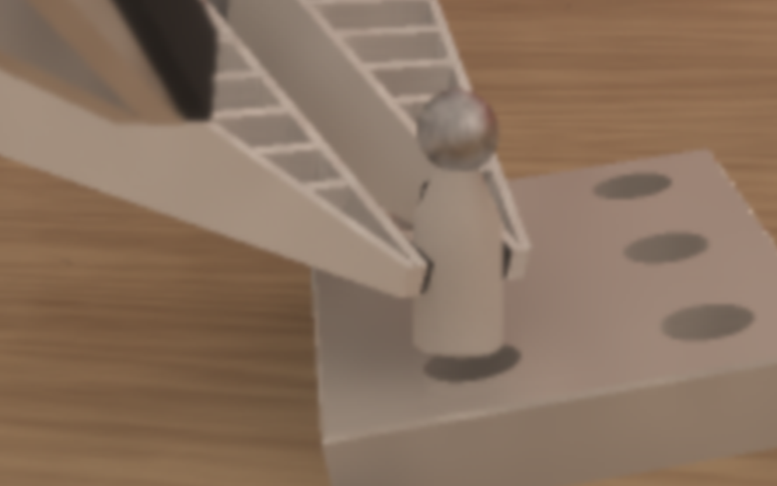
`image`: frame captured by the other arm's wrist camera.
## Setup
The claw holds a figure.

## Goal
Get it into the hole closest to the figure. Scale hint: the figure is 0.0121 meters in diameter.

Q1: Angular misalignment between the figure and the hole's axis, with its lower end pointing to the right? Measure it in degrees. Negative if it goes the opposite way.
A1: -11
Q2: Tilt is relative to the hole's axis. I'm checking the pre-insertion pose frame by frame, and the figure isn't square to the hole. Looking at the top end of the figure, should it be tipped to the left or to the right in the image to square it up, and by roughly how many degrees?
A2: To the left, about 11°
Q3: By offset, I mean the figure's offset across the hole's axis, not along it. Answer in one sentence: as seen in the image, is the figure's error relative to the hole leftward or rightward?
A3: Its error is leftward.
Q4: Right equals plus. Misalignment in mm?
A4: -1.6 mm
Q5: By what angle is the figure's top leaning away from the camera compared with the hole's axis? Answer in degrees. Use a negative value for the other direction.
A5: 5
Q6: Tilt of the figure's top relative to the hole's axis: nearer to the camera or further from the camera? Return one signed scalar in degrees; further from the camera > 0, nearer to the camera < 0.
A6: 5
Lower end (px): (457, 346)
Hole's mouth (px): (472, 362)
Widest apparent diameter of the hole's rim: 98 px
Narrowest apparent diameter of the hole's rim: 36 px
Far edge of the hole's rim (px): (469, 344)
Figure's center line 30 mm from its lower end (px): (458, 126)
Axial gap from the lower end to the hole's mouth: 3.3 mm
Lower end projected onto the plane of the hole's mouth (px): (461, 368)
